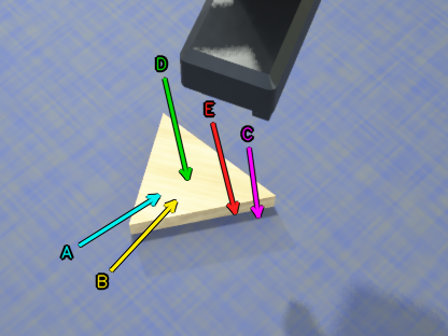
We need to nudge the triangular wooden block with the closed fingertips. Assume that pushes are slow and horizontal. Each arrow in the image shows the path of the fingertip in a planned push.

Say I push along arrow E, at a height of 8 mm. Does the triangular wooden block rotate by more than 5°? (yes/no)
yes
